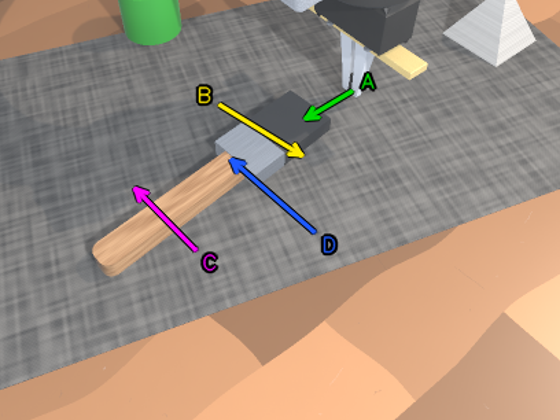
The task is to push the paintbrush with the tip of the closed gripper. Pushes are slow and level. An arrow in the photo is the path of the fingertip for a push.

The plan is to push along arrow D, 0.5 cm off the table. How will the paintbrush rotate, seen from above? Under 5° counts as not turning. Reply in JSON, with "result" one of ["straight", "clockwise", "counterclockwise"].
{"result": "counterclockwise"}
